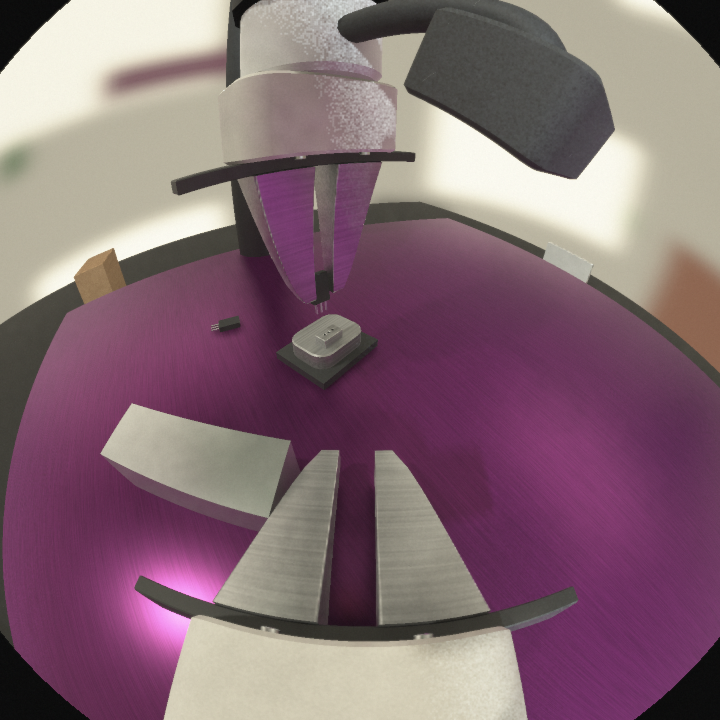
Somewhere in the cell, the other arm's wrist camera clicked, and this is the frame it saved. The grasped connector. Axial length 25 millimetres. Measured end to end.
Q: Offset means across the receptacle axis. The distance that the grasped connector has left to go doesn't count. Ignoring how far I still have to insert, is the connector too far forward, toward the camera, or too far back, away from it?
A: It's too far back.
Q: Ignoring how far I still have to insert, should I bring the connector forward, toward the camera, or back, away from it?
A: I should bring it forward.
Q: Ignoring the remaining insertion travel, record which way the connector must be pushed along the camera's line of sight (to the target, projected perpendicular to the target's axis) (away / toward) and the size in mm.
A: Toward, 3 mm
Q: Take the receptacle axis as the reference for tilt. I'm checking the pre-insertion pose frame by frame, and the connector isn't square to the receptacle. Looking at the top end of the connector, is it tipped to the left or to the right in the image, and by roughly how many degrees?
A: To the left, about 5°
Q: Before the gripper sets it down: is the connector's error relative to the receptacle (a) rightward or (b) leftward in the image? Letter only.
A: b
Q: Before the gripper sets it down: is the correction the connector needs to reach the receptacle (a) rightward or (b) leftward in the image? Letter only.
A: a
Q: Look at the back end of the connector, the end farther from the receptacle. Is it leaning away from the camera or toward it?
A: Away
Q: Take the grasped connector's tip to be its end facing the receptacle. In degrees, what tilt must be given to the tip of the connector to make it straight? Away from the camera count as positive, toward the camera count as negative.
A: +6°
